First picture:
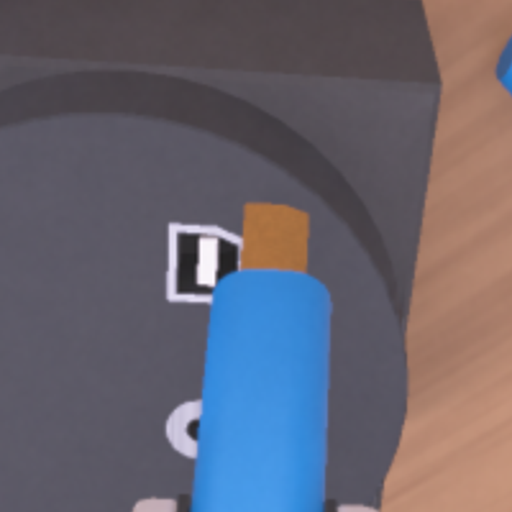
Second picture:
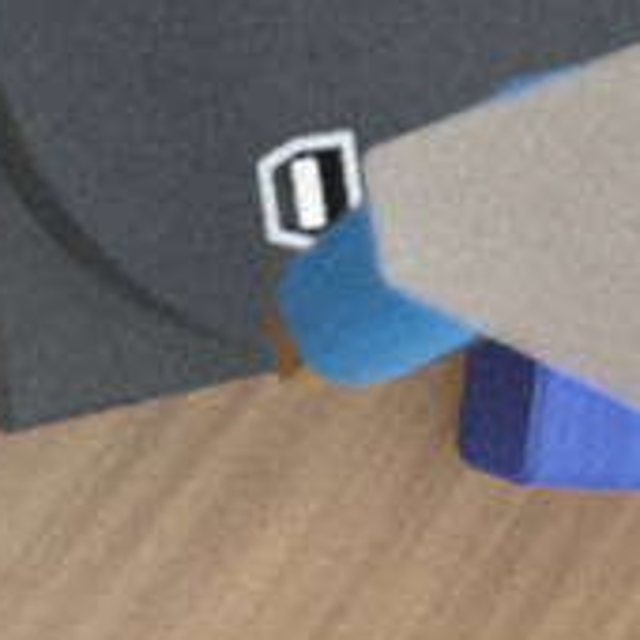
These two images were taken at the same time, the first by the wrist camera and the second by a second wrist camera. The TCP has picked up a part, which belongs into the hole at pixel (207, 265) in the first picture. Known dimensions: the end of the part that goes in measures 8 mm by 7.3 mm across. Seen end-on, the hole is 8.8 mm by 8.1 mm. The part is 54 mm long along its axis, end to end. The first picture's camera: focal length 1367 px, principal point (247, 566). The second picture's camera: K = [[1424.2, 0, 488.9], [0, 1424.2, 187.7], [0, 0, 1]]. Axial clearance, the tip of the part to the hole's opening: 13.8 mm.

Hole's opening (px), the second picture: (312, 193)
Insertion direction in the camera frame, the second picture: [-0.50, 0.00, 0.86]
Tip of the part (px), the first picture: (276, 229)
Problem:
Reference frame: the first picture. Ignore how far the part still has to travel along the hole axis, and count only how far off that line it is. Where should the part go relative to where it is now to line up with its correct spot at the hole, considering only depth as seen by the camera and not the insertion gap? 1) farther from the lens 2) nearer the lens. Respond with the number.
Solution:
1
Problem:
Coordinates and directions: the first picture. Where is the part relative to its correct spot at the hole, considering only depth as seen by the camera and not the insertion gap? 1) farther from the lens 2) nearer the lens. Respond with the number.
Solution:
2
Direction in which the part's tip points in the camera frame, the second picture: [-0.45, 0.32, 0.84]
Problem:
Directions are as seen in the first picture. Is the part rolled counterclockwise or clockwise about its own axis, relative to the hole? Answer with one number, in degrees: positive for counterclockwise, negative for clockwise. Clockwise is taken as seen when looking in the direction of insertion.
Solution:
2
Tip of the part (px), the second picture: (307, 343)
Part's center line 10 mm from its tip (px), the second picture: (349, 315)
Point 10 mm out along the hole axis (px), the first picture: (203, 301)
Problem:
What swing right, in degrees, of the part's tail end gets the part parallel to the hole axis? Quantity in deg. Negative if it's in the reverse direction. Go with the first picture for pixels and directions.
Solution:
1
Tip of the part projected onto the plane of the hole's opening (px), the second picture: (250, 329)
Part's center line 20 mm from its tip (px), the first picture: (267, 359)
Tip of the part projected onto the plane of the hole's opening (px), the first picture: (277, 181)
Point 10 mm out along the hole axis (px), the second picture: (355, 193)
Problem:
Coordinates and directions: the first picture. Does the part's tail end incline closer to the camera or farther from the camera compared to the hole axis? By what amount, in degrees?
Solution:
18° farther
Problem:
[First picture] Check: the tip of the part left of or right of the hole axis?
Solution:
Right
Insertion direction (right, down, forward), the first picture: [0.03, -0.62, 0.78]
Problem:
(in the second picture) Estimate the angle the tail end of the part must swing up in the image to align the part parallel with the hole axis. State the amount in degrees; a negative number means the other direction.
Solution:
-18
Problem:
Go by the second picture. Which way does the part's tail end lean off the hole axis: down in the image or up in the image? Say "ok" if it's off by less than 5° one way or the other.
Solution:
Up
